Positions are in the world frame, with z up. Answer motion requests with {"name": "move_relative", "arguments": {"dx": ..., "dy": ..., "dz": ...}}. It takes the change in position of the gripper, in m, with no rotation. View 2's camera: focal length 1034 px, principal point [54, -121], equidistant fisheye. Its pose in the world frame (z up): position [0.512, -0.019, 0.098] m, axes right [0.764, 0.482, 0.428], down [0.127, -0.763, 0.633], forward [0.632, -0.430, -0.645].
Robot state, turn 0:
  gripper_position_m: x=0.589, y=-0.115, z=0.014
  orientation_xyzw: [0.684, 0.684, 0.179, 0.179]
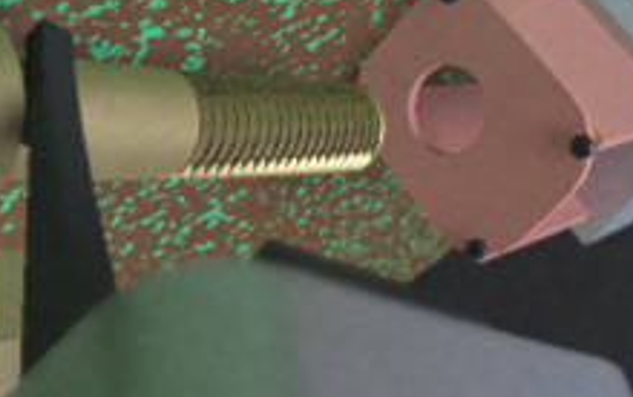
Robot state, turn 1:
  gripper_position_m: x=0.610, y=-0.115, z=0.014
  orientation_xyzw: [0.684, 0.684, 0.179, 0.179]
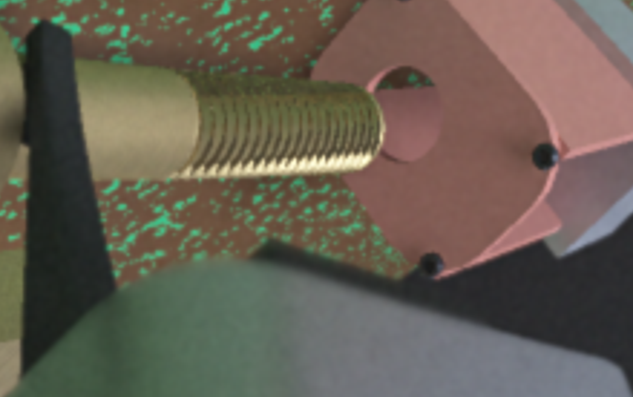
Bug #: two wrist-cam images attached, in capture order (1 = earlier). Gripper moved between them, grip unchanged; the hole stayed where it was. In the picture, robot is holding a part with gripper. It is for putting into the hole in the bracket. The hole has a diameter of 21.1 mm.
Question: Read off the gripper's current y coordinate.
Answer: -0.115 m
